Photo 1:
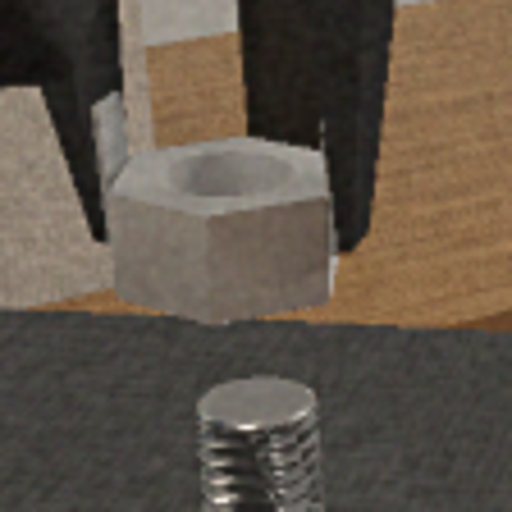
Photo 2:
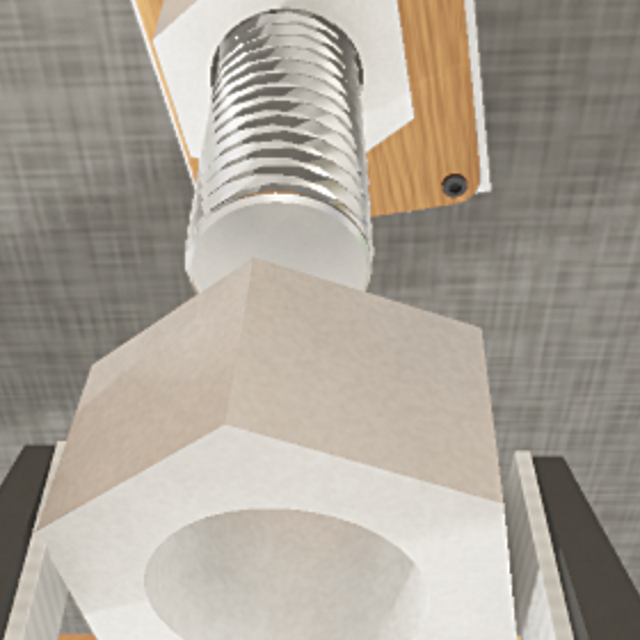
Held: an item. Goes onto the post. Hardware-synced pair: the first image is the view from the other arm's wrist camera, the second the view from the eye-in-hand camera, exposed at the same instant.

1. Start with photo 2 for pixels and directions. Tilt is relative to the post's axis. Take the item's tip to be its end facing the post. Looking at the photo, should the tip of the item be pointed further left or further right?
It should be pointed further left.
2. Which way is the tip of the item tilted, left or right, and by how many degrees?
Right, 3 degrees
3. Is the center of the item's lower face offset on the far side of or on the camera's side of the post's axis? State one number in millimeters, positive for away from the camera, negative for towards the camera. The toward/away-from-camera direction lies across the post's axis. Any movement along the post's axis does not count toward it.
-0.8
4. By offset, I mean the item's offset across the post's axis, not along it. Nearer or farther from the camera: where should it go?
farther
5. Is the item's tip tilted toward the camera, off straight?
No.
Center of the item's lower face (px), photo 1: (230, 277)
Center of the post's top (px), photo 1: (256, 400)
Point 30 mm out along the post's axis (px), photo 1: (244, 251)
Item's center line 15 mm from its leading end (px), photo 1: (227, 201)
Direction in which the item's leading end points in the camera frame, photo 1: [0.05, 0.86, 0.50]
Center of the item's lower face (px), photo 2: (300, 423)
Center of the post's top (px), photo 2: (278, 271)
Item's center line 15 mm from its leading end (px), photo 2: (290, 545)
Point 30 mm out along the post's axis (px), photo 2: (271, 467)
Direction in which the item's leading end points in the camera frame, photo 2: [0.09, -0.62, 0.78]
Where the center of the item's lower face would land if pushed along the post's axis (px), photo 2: (302, 267)
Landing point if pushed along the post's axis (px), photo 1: (240, 400)
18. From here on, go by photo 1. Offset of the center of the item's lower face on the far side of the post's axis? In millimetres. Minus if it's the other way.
+0.3
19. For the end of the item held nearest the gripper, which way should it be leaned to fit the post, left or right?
left
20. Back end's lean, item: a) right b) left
a
